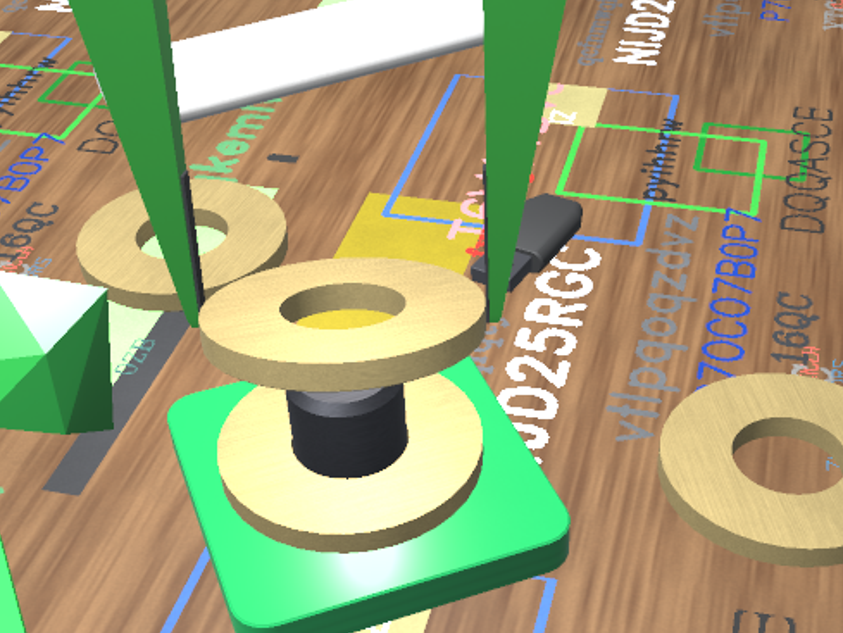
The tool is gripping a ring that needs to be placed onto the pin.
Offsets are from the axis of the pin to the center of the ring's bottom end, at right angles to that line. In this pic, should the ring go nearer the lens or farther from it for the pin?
Nearer
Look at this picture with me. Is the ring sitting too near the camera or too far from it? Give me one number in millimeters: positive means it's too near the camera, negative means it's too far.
-1.6 mm
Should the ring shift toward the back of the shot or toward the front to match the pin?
Toward the front
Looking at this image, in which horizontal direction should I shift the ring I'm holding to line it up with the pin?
To the left.
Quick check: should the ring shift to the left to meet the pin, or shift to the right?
It should shift to the left.
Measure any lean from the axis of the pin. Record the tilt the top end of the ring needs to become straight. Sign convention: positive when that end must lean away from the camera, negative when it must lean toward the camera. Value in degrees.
-15°
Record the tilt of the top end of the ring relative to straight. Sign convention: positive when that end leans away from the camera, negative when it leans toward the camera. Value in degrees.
15°
